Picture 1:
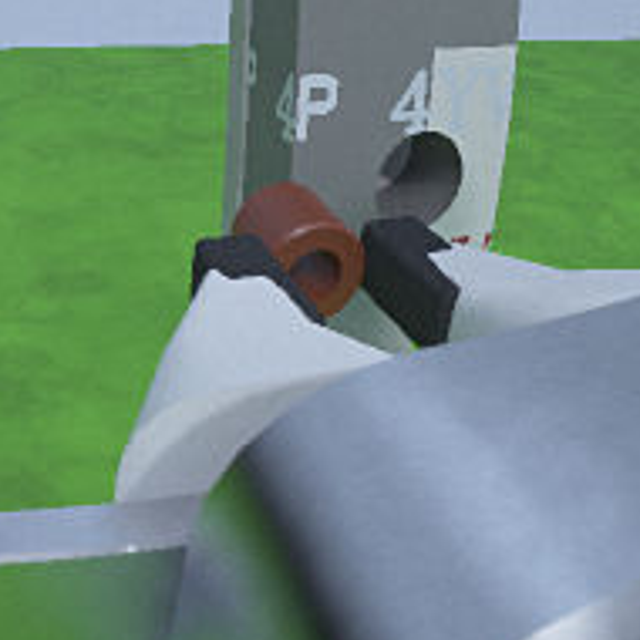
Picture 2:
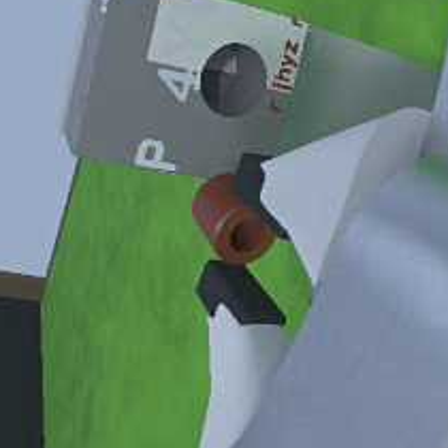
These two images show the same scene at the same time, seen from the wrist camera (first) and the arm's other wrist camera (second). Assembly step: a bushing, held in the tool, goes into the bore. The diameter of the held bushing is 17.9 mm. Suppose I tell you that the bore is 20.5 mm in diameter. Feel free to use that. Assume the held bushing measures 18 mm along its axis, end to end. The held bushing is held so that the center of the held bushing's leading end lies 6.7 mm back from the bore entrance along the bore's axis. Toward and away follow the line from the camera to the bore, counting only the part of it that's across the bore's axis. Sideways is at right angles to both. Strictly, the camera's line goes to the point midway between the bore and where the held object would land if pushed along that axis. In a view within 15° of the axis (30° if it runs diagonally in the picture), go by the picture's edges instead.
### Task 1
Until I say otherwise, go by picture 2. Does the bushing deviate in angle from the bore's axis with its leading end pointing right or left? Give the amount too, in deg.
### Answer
0°
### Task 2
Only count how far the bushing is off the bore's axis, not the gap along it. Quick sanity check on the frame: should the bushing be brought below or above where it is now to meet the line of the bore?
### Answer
Above
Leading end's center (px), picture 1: (278, 230)
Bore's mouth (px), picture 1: (420, 182)
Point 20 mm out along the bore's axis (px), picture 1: (475, 221)
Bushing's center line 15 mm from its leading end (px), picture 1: (308, 268)
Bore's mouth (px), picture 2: (234, 80)
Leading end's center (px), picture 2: (222, 203)
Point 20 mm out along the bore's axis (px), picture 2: (268, 96)
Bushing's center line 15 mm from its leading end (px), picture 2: (242, 229)
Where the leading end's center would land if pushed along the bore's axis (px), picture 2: (213, 194)
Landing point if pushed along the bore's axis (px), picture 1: (266, 215)
